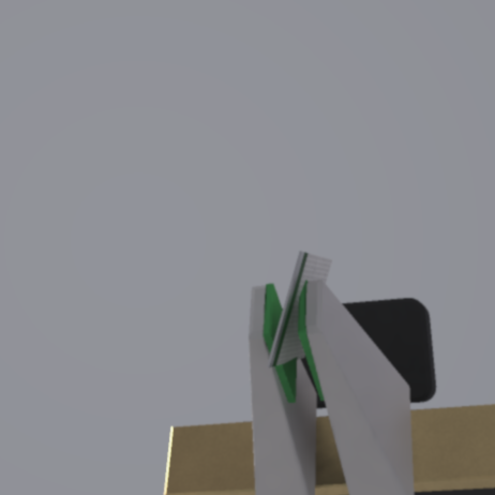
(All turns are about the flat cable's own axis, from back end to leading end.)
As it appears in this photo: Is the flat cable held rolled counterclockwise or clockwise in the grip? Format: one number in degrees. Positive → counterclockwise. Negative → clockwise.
-22
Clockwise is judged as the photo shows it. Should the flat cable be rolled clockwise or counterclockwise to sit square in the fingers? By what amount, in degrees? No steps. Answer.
22° counterclockwise
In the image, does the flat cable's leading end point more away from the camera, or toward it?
toward
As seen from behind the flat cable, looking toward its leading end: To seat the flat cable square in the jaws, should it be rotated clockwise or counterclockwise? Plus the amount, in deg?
22° clockwise
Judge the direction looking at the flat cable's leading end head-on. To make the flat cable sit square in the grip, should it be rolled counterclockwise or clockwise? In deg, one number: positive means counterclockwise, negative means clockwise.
22
